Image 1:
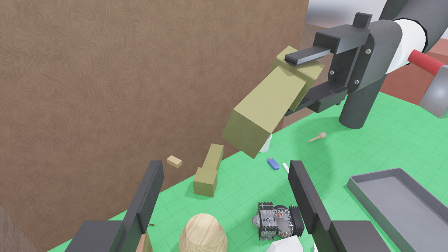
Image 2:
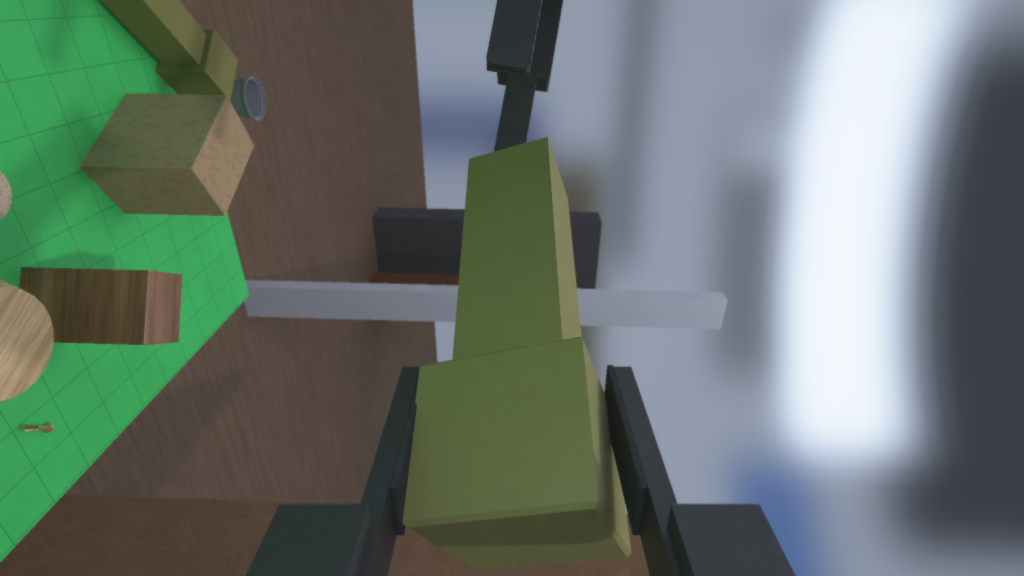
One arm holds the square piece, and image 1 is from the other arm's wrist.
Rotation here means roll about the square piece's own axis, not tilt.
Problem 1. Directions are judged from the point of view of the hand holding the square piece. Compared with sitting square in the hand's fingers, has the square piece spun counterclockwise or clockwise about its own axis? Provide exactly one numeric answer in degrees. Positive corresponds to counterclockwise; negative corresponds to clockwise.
18
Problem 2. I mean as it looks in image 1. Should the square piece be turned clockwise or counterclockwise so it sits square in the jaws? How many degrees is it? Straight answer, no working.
18° counterclockwise
